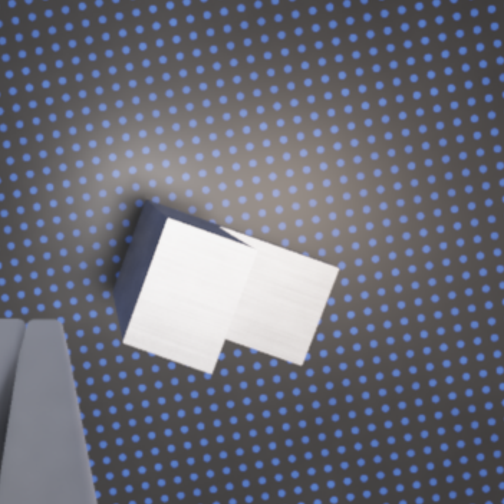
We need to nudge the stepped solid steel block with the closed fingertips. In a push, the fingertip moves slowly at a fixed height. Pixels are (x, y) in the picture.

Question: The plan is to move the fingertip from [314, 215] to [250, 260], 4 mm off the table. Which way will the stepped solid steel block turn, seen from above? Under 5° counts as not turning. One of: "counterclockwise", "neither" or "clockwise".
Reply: clockwise
